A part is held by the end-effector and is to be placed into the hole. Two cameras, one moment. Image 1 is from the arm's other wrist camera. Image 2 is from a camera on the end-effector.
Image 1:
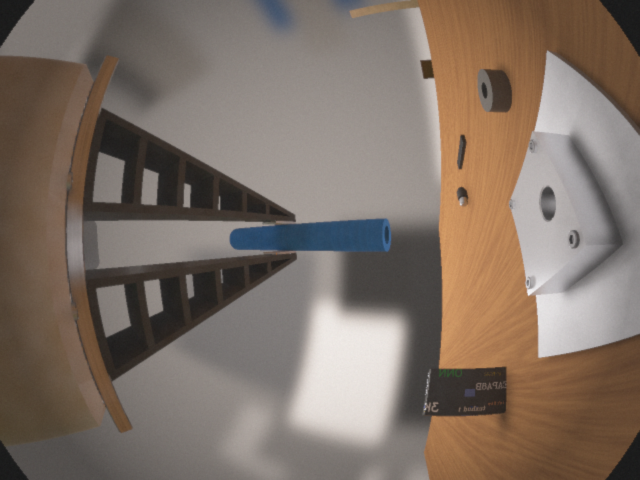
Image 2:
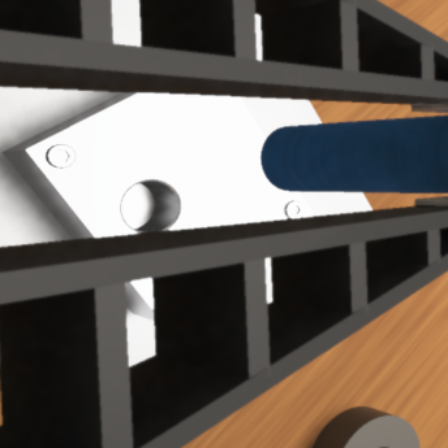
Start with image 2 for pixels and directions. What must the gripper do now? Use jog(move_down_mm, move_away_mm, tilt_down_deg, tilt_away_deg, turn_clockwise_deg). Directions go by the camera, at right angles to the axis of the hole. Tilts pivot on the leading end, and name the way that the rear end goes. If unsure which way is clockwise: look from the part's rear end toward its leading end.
jog(12.9, -0.4, 0, -7, 0)
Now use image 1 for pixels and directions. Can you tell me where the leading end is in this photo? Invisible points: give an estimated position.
(386, 234)
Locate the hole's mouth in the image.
(547, 203)
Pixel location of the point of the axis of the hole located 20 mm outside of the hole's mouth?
(513, 203)
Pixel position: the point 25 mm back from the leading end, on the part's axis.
(338, 236)
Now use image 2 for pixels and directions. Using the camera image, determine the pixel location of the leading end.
(290, 158)
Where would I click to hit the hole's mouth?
(151, 206)
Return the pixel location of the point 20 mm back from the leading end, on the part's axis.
(348, 157)
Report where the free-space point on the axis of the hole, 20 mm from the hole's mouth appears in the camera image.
(178, 208)
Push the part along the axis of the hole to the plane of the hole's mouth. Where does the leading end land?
(154, 164)
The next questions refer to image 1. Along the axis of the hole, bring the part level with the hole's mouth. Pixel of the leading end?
(547, 231)
